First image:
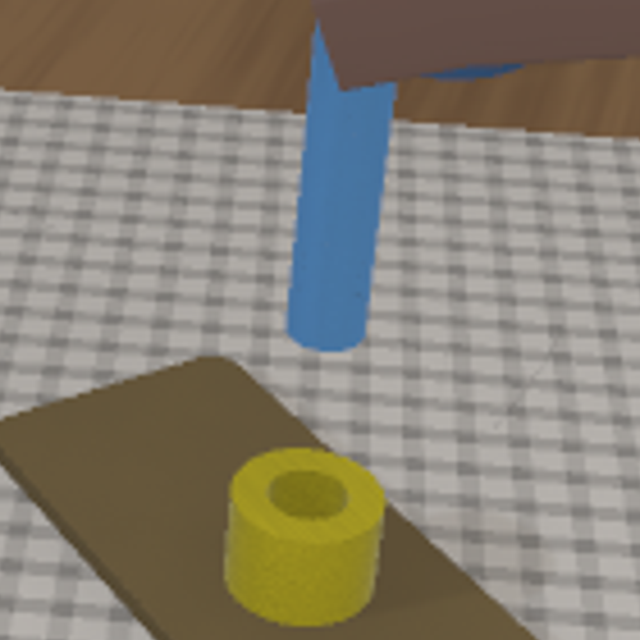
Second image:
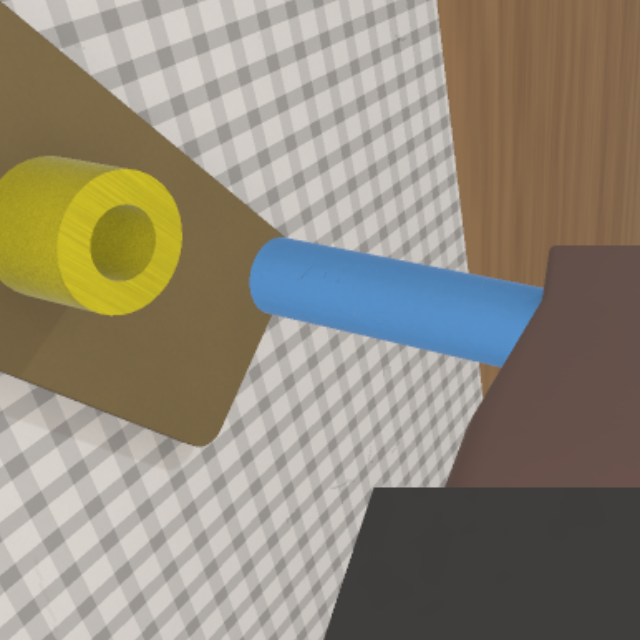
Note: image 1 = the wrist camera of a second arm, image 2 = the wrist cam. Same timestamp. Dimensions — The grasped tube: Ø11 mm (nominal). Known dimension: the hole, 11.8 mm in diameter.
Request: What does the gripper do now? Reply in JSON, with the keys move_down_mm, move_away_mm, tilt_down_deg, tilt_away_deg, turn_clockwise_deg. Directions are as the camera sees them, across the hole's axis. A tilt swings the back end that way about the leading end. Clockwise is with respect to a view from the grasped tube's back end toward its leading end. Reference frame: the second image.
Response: {"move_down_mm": 0.0, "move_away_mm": -0.2, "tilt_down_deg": 0, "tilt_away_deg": 0, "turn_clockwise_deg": 0}
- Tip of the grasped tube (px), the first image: (325, 329)
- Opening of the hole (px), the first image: (308, 494)
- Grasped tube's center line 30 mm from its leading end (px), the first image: (346, 136)
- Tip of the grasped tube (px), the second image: (277, 275)
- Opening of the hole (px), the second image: (124, 243)
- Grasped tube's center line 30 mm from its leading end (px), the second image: (464, 315)
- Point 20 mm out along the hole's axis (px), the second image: (228, 265)
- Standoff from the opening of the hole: 28.5 mm
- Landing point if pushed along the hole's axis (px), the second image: (125, 243)
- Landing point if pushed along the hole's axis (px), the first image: (306, 493)
